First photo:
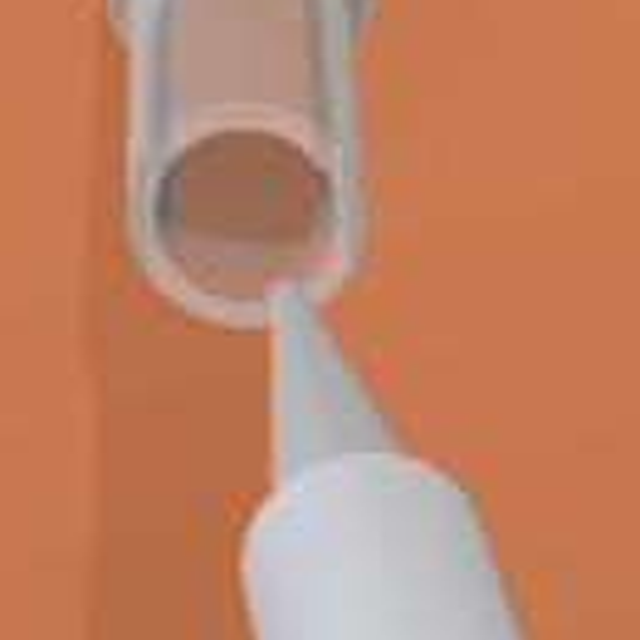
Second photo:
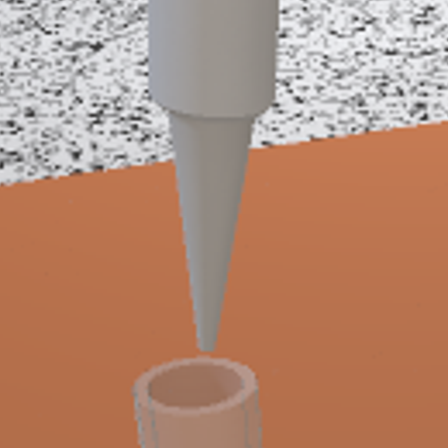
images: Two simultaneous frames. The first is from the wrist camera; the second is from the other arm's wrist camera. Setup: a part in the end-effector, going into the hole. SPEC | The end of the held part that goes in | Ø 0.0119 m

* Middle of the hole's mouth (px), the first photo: (246, 218)
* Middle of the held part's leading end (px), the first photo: (284, 292)
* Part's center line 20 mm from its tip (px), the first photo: (325, 431)
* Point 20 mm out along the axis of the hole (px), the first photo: (251, 351)
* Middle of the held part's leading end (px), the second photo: (206, 348)
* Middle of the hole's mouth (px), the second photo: (195, 385)
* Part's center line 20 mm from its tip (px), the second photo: (209, 215)
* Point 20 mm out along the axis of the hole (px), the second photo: (180, 257)
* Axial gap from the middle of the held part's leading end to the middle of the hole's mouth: 7 mm
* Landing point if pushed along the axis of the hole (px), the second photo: (211, 392)
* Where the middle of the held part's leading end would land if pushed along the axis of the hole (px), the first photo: (282, 246)
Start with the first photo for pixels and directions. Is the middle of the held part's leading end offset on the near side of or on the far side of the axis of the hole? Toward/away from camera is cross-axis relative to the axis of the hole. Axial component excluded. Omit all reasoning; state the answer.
Far side
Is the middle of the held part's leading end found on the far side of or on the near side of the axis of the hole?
Far side
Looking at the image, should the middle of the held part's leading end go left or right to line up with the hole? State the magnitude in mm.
3 mm left
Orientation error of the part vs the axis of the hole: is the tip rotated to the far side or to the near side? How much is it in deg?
0°
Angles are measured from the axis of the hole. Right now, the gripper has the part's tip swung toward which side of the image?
Left
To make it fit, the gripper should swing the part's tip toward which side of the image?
Right
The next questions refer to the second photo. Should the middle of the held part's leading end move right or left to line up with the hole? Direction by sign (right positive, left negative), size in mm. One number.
-2
